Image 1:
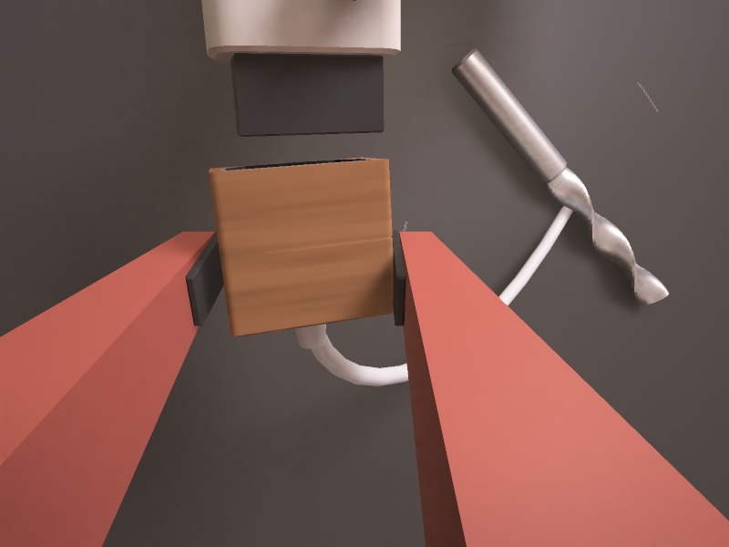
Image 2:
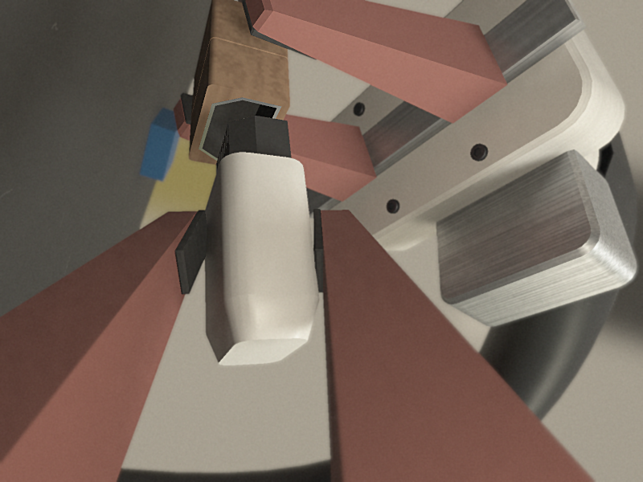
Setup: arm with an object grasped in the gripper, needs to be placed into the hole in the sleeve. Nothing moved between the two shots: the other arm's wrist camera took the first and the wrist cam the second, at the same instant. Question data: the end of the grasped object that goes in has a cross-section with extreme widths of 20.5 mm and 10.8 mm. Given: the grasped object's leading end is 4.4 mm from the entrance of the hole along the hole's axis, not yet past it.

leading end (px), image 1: (307, 133)
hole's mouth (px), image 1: (295, 164)
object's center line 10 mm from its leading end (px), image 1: (303, 61)
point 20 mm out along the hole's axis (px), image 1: (282, 23)
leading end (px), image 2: (247, 147)
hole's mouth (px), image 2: (235, 133)
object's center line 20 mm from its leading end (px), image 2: (253, 234)
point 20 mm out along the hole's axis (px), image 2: (234, 217)
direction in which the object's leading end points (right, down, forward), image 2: [-0.12, -0.91, 0.41]
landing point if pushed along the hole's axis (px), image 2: (247, 130)
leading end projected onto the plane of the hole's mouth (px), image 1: (310, 163)
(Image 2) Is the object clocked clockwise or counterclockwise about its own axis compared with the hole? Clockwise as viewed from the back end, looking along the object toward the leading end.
counterclockwise
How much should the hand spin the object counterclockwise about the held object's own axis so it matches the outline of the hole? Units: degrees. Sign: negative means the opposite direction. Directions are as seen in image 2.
-2
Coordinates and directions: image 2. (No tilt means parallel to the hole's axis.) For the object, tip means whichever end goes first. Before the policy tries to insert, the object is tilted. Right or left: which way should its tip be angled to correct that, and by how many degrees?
Right, 3 degrees
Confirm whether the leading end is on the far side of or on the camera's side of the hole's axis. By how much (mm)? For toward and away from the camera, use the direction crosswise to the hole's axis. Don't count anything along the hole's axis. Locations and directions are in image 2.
1.4 mm to the camera's side
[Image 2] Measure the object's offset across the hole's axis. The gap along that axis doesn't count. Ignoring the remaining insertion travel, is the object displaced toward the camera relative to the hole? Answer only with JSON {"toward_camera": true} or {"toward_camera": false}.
{"toward_camera": true}
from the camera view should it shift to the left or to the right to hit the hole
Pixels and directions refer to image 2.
to the left
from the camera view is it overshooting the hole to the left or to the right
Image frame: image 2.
to the right
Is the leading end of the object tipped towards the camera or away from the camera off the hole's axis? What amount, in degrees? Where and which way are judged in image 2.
1° away
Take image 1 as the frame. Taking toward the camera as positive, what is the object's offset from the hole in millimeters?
1.8 mm
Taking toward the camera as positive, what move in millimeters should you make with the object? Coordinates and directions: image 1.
-1.8 mm
